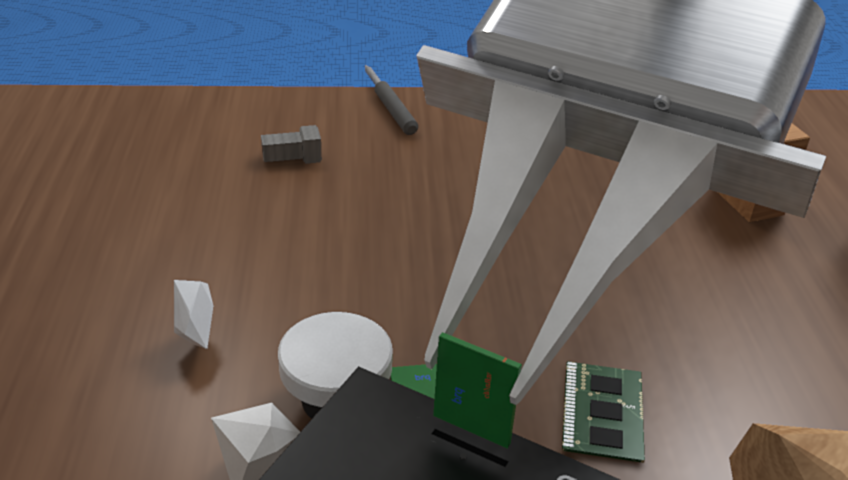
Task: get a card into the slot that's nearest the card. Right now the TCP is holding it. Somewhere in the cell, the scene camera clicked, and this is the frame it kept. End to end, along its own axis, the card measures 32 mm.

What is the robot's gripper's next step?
It's lined up and straight, so push it straight in.
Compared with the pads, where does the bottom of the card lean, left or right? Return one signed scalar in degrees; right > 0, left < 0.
0
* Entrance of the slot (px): (469, 447)
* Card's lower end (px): (471, 430)
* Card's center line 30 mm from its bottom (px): (479, 355)
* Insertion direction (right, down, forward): [-0.04, 0.80, 0.60]
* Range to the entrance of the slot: 28.1 cm
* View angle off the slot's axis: 41 degrees
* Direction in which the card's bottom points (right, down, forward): [-0.04, 0.80, 0.60]
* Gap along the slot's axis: 7.4 mm
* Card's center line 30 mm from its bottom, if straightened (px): (479, 354)
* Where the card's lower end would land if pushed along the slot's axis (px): (469, 447)
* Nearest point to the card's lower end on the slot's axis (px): (471, 430)
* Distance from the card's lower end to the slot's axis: 0.2 mm
